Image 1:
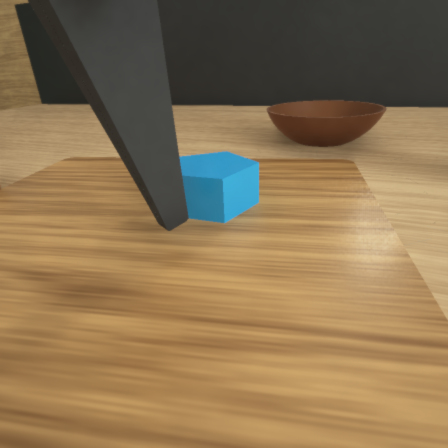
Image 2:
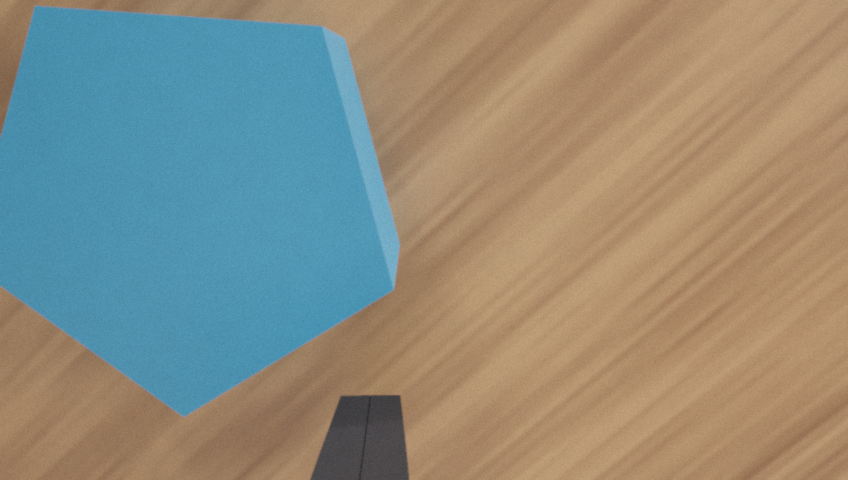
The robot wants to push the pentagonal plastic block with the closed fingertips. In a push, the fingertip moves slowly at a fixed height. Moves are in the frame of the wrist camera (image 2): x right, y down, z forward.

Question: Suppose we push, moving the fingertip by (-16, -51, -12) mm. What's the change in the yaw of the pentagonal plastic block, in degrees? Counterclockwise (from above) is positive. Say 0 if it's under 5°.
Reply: 31
